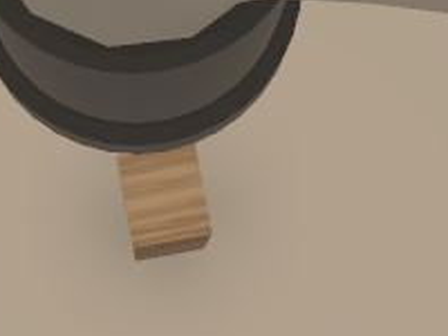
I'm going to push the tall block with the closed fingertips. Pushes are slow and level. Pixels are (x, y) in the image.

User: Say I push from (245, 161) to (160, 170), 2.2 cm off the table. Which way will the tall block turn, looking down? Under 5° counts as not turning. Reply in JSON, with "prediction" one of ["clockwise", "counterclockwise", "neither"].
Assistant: {"prediction": "counterclockwise"}
